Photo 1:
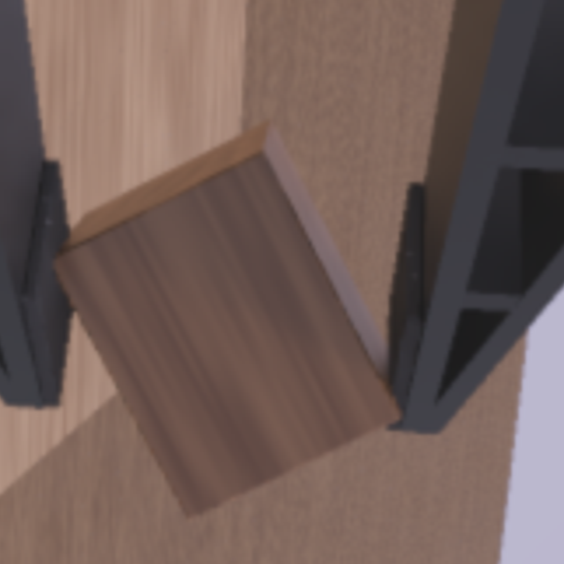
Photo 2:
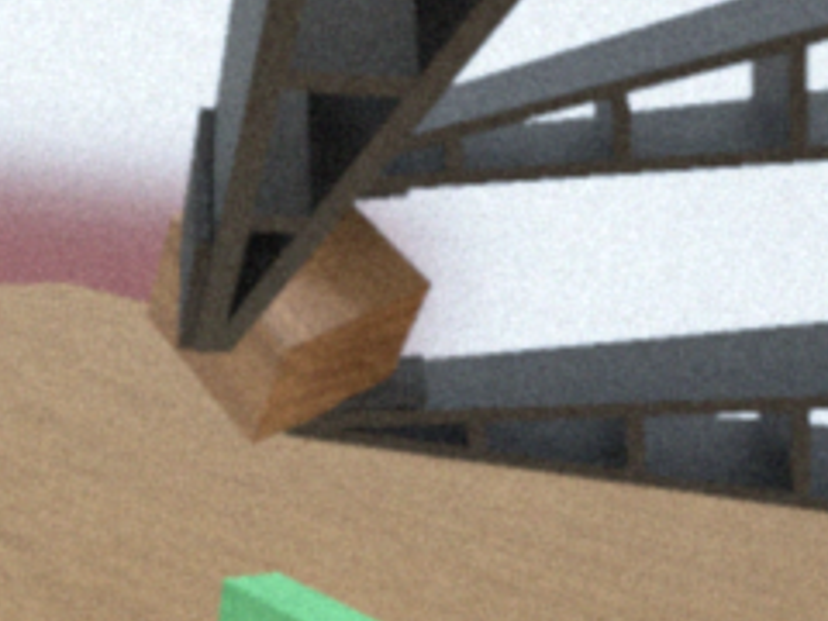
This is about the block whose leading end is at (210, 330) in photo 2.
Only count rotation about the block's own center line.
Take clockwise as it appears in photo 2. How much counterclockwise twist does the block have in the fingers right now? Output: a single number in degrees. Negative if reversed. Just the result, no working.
-31
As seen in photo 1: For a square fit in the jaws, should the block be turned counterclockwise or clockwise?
clockwise
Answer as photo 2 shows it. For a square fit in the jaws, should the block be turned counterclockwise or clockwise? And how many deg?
counterclockwise, 31°
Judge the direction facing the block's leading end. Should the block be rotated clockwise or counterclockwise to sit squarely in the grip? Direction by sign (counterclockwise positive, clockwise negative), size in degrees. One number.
31
